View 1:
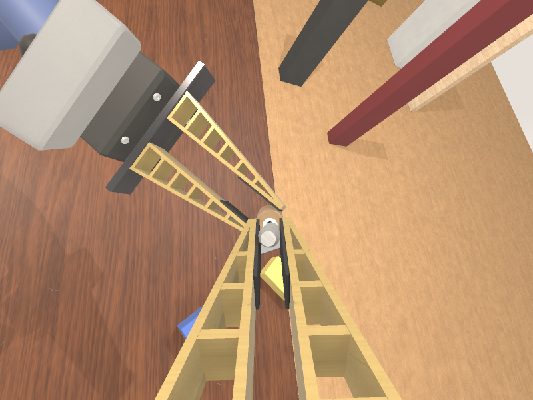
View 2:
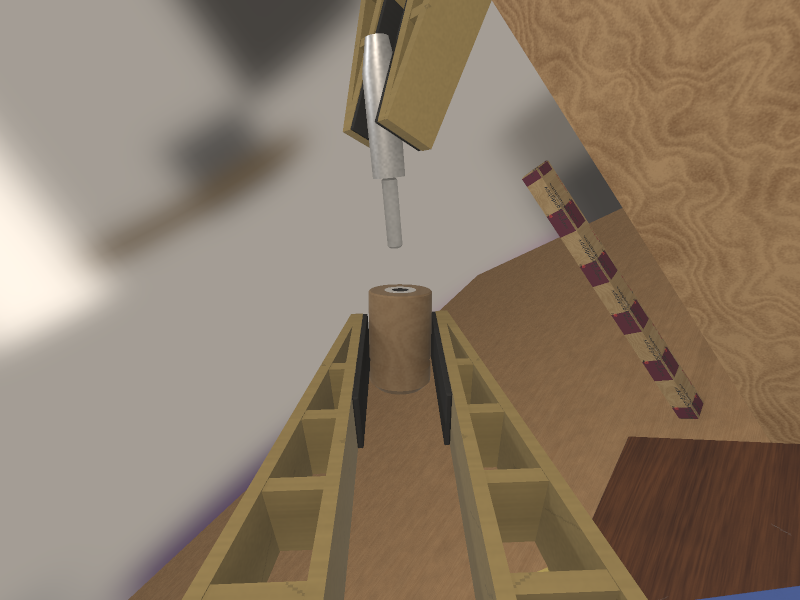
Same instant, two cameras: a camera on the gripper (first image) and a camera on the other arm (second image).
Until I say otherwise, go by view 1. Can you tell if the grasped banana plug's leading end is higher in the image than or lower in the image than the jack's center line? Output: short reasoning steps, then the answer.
Tip at (272, 228), jack at (270, 225)
Gap along the axis ≈ 11.5 mm
Pushed straight in, it lands at (272, 224)
Its miss has a component of 1.2 px up in the image
Scale that way ≈ 1.71 px/mm
Offset = 1.2 / 1.71 = 0.7 mm
Final answer: higher
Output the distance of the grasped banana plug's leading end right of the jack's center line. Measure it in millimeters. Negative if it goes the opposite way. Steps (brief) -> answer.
Tip at (272, 228), jack at (270, 225)
Gap along the axis ≈ 11.5 mm
Pushed straight in, it lands at (272, 224)
Its miss has a component of 2.3 px right
Scale that way ≈ 1.73 px/mm
Offset = 2.3 / 1.73 = 1.3 mm
Final answer: +1.3
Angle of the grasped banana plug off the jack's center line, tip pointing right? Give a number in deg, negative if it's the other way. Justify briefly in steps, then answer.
Tip at (272, 228)
30 mm back along its center line: (270, 233)
If it were straight, that would be at (273, 244)
The difference has a component of 3.0 px left
At about 2.41 px/mm, that's 3.0 / 2.41 = 1.2 mm
Its rear end leans asin(1.2 / 30) = 2° that way, so its tip points right
Final answer: +2
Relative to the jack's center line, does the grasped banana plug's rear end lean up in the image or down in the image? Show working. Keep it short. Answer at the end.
Tip at (272, 228)
30 mm back along its center line: (270, 233)
If it were straight, that would be at (273, 244)
The difference has a component of 10.2 px up in the image
At about 2.36 px/mm, that's 10.2 / 2.36 = 4.3 mm
Its rear end leans asin(4.3 / 30) = 8° that way, so its tip points down in the image
Final answer: up
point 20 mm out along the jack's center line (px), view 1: (270, 233)
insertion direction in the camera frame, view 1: [0.01, -0.11, 0.99]
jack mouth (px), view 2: (400, 289)
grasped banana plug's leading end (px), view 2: (395, 247)
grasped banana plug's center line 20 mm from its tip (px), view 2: (388, 169)
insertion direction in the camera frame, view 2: [0.00, 0.97, 0.23]
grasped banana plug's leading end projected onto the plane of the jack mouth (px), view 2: (395, 289)
